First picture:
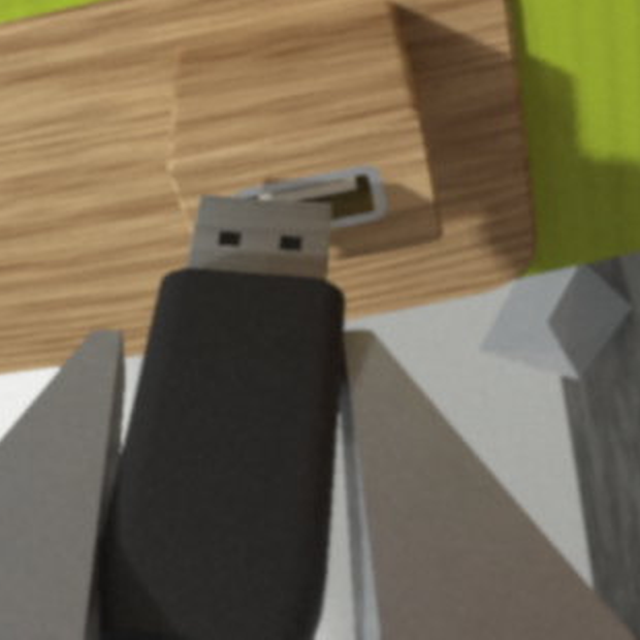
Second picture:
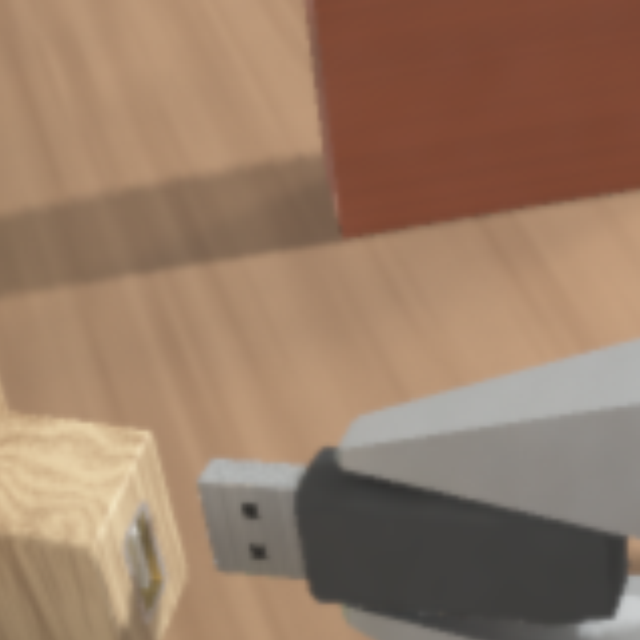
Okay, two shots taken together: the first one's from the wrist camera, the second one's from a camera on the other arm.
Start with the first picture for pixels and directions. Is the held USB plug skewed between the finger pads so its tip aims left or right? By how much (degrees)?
7° right

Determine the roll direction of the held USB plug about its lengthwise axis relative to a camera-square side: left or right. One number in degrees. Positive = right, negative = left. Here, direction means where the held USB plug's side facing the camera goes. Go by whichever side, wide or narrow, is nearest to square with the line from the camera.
-5

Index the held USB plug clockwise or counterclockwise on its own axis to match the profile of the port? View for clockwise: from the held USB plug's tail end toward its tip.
counterclockwise

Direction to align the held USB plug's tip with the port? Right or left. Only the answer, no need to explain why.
right

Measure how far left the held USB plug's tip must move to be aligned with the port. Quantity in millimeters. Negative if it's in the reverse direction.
-4

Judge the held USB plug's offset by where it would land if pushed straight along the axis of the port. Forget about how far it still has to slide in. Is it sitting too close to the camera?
Yes

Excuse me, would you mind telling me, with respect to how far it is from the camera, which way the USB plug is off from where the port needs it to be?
Too near the camera

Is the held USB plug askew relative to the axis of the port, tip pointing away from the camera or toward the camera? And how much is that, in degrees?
1° toward
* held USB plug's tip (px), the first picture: (265, 215)
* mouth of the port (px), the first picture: (309, 204)
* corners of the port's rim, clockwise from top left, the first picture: (241, 197), (367, 172), (376, 211), (253, 235)
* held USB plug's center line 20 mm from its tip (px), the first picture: (241, 386)
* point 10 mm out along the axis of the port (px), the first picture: (315, 275)
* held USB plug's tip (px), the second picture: (213, 515)
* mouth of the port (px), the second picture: (145, 563)
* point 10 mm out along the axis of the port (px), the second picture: (231, 578)
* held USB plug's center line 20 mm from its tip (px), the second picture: (388, 530)
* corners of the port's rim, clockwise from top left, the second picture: (142, 508), (163, 581), (147, 617), (125, 544)
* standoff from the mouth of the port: 7 mm
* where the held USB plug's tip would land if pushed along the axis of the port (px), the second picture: (156, 506)
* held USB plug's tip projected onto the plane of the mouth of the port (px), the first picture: (264, 170)
